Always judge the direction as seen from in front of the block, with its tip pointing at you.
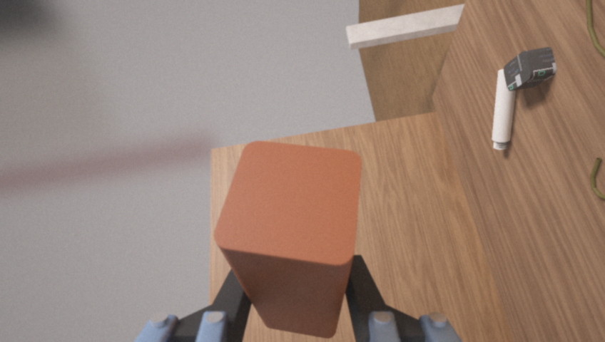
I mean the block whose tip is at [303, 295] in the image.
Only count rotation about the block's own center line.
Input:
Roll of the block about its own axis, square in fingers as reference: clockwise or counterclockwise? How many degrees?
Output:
Counterclockwise, 10°

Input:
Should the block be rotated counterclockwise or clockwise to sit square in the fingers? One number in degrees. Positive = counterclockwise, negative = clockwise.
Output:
-10
